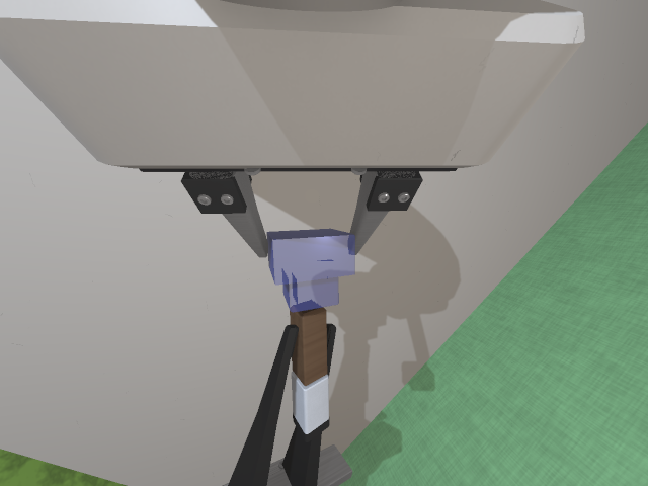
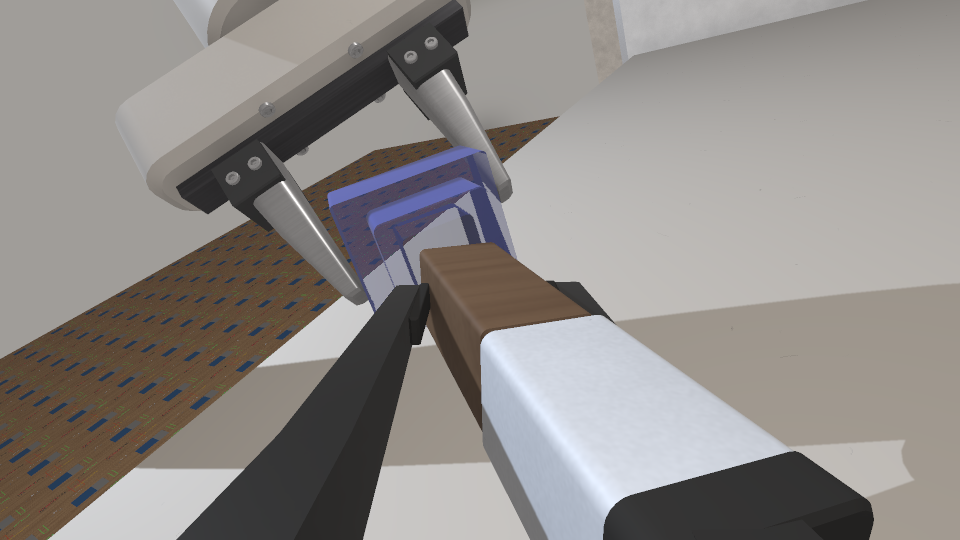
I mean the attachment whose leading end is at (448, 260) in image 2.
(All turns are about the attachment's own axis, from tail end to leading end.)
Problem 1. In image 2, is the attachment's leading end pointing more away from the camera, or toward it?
toward
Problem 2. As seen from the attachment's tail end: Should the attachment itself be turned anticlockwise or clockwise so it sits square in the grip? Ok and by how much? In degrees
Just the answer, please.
clockwise, 15°
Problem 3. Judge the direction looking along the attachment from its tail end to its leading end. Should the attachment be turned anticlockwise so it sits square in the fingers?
no
